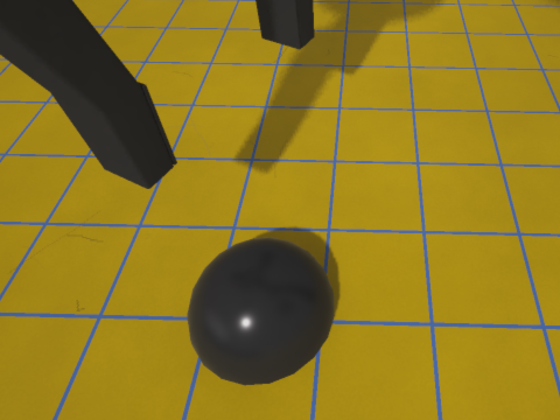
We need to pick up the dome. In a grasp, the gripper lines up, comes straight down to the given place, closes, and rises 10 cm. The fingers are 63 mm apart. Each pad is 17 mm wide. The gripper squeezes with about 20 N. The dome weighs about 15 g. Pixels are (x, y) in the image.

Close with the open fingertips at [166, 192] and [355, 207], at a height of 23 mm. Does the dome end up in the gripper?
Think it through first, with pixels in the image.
Way in: clear.
Between the pads: nothing. They close 9 mm short of it.
Answer: No
